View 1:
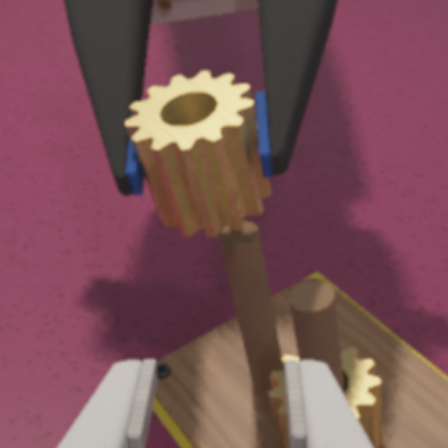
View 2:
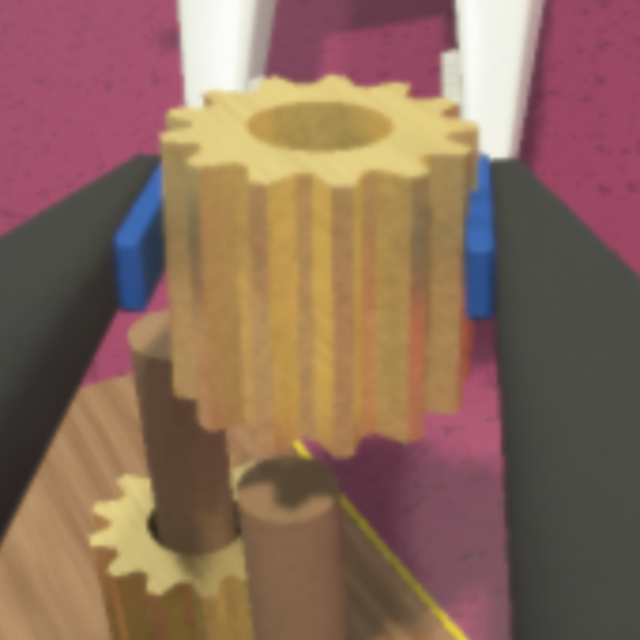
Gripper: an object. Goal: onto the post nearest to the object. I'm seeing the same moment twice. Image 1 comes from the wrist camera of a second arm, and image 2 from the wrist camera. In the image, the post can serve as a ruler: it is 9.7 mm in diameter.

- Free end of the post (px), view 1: x=238, y=233
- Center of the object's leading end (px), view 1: x=213, y=197
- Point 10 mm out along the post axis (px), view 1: x=231, y=199
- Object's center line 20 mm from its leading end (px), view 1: x=193, y=124
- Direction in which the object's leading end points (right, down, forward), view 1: [0.18, 0.65, 0.74]
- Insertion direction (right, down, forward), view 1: [0.16, 0.72, 0.67]
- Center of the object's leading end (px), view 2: x=322, y=375
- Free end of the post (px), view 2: x=287, y=488
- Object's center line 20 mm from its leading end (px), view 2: x=320, y=169
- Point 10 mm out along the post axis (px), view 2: x=280, y=405
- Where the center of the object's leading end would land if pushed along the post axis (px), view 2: x=328, y=478
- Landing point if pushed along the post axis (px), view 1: x=223, y=239
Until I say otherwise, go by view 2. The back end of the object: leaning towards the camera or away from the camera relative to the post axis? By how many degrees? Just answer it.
Away, 5 degrees
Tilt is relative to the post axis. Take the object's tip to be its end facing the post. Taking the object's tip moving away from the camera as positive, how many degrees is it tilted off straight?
-5°
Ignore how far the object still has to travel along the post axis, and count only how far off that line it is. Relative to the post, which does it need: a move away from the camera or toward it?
toward
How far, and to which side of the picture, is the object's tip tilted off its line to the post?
2° to the left
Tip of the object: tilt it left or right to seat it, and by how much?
Right by 2°
